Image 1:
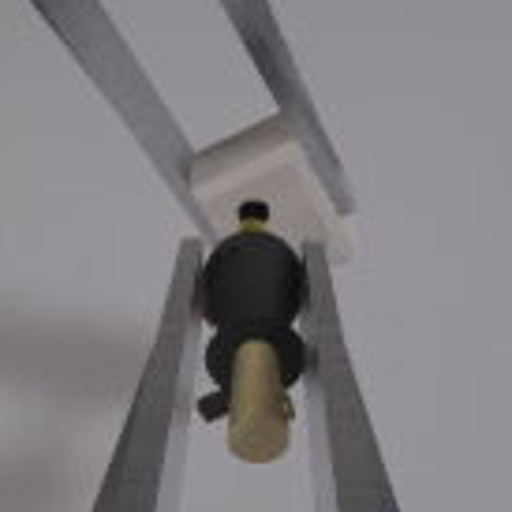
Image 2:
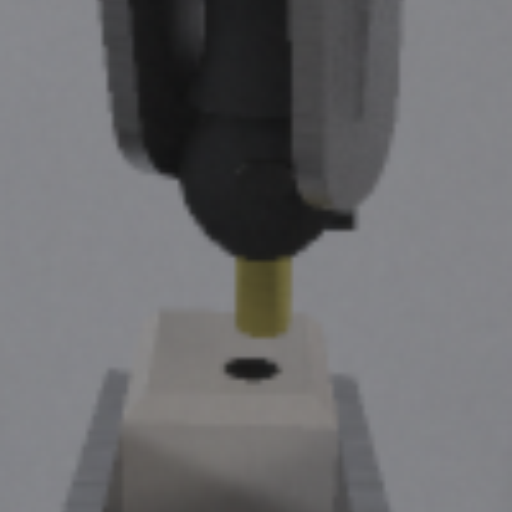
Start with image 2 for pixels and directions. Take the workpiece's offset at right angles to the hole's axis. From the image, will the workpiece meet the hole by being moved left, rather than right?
Yes
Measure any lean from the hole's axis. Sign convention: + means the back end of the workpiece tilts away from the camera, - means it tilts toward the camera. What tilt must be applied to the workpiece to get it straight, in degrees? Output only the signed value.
+2.9
